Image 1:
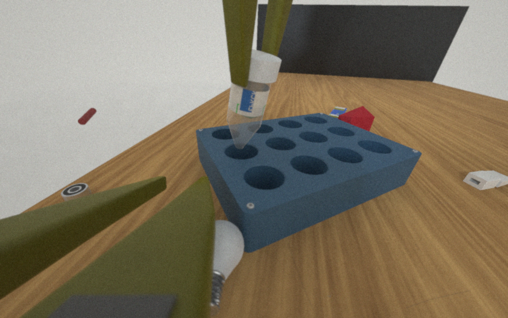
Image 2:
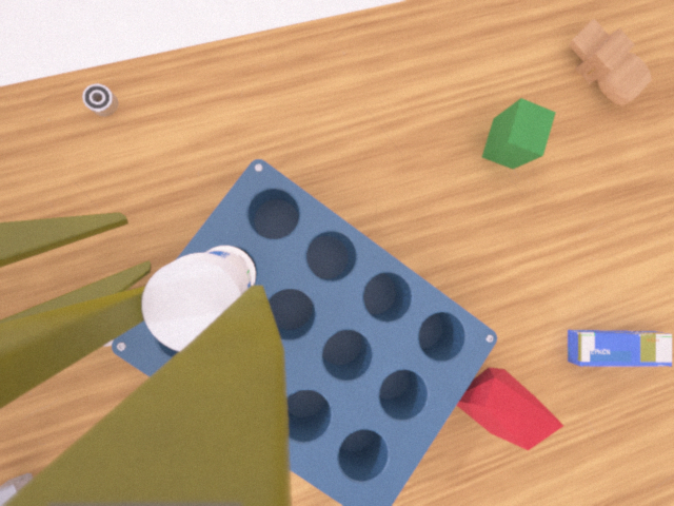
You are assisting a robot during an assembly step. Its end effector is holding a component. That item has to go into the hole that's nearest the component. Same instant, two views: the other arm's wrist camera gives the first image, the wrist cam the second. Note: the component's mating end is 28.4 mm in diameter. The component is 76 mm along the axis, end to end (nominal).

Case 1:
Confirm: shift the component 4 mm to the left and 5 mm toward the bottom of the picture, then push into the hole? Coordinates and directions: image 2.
Not yet. Swing the component's rear end 12 degrees toward the top of the picture, pivoting on its tip. Then make that move, and slide it straight in.

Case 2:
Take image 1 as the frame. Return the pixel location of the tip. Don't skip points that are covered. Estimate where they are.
(239, 146)

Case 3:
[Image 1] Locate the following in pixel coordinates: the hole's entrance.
(241, 150)

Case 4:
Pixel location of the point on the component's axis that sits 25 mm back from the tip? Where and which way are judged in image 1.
(243, 122)

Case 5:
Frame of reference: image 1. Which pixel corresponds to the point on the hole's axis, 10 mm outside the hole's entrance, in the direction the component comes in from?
(241, 140)

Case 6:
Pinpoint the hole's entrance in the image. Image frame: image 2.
(229, 272)

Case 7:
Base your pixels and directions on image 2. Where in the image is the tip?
(236, 264)

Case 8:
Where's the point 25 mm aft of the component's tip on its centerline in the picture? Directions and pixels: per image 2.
(226, 274)

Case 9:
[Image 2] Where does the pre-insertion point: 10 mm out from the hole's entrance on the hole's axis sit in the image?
(226, 272)

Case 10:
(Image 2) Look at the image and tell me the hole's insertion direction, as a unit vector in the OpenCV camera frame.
[-0.12, 0.04, 0.99]

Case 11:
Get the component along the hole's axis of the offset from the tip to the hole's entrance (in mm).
1 mm

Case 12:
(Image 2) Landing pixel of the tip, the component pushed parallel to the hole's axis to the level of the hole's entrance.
(236, 264)

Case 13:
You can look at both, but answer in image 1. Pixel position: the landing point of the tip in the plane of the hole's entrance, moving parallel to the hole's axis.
(239, 147)

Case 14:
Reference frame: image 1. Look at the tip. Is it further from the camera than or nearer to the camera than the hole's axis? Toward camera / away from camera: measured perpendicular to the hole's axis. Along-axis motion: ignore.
further

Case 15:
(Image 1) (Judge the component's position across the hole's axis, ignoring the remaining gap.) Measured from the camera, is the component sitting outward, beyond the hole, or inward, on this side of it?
Outward

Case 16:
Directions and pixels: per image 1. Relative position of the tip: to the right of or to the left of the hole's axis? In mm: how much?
left, 2 mm
